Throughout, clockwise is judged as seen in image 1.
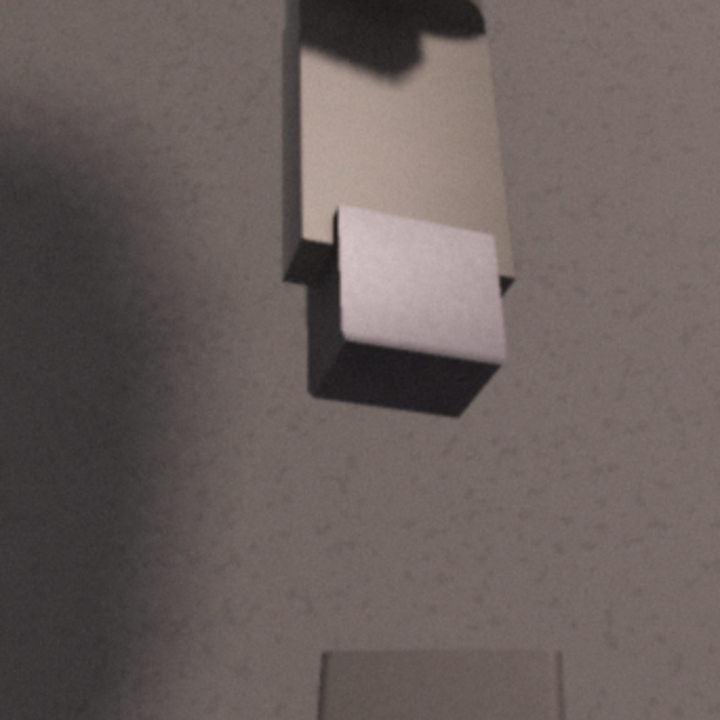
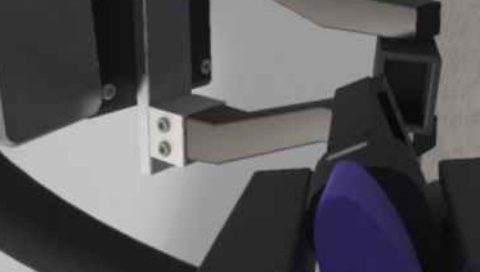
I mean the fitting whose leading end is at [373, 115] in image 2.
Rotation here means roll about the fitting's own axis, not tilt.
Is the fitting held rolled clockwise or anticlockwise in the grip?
Clockwise
